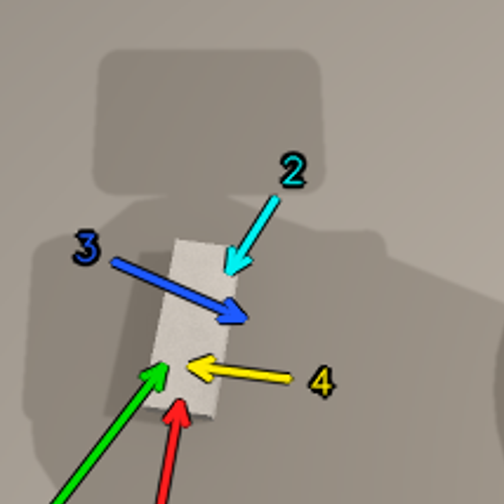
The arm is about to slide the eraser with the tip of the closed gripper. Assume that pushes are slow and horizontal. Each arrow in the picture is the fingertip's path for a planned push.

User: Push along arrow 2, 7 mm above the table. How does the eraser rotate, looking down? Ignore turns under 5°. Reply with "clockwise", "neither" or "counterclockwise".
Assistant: neither
